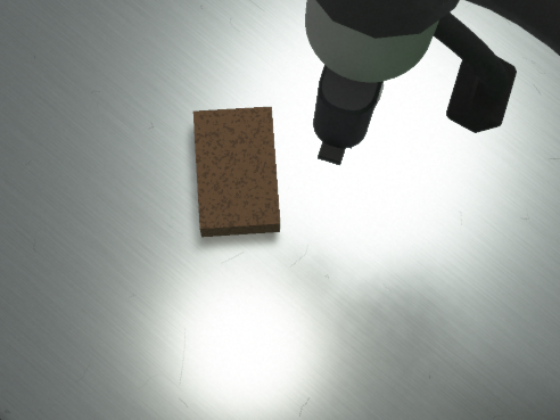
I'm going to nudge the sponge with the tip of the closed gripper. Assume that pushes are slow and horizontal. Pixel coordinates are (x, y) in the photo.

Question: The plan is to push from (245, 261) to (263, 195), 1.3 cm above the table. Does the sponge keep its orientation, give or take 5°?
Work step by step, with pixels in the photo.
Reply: In the photo, it goes mostly up.
The center of mass is at (236, 171).
The push's line passes right of the center of mass.
Pushing up, right of the center of mass, turns it counterclockwise.
Answer: No
